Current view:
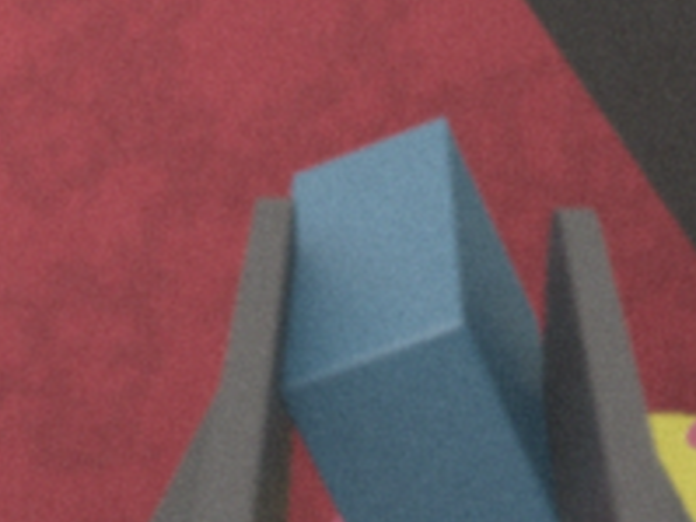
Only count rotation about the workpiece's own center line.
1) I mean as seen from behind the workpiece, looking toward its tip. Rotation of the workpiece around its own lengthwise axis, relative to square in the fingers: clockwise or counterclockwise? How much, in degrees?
Counterclockwise, 24°
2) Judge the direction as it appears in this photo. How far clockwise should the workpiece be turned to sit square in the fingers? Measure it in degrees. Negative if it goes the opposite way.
24
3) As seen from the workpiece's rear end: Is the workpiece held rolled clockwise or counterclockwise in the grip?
Counterclockwise
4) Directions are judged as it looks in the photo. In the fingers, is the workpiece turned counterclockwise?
Yes
